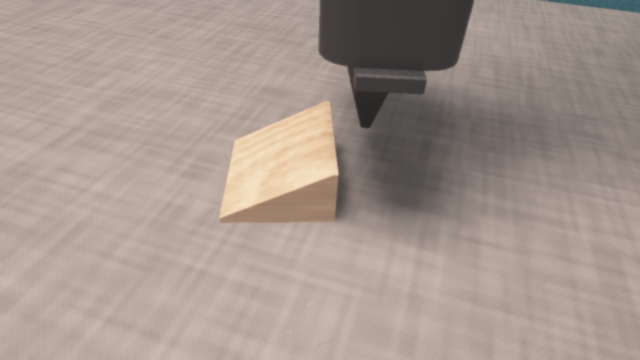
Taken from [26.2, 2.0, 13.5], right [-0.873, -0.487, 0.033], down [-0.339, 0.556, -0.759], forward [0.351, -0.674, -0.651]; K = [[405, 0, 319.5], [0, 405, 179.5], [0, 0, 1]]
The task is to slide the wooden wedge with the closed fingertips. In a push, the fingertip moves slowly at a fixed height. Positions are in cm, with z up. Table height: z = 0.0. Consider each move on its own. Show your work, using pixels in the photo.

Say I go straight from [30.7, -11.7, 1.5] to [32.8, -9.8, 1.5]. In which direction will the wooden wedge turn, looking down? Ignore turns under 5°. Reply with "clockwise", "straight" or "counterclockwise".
Center of mass: [293, 164]
Path: [371, 178] to [309, 187]
Looking along the push, its line passes 2.4 cm left of the center of mass.
Pushing on the left turns it clockwise.
Answer: clockwise

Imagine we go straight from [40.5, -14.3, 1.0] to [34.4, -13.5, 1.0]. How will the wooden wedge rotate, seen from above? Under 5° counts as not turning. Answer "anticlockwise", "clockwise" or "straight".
Center of mass: [293, 164]
Path: [236, 105] to [318, 144]
Looking along the push, its line passes 2.2 cm left of the center of mass.
Pushing on the left turns it clockwise.
Answer: clockwise
